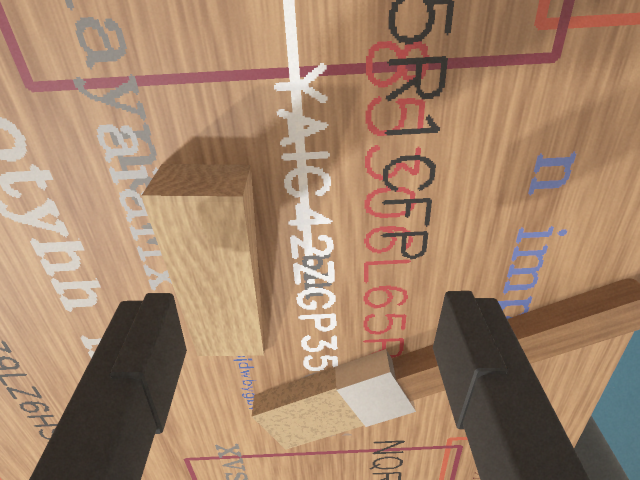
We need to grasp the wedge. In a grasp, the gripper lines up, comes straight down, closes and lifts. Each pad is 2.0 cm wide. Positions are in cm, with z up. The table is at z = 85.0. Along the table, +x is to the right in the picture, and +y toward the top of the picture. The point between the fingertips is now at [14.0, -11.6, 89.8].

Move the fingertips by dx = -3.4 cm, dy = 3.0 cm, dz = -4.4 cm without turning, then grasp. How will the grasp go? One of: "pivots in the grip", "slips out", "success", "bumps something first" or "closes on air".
success

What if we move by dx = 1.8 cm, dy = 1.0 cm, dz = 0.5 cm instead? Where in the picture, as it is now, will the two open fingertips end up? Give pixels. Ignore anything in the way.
[240, 306] and [517, 304]

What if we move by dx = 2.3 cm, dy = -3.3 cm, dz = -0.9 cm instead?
[274, 370] and [484, 368]

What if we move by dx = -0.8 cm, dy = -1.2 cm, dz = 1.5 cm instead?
[145, 397] and [416, 393]
